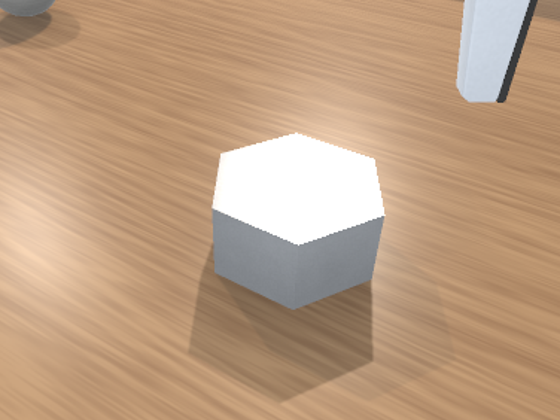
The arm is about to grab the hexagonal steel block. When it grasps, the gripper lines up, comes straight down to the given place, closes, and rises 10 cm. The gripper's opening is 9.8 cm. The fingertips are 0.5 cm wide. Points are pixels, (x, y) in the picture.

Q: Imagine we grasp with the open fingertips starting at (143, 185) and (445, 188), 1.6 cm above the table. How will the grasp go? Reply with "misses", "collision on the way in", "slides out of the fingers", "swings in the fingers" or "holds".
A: holds
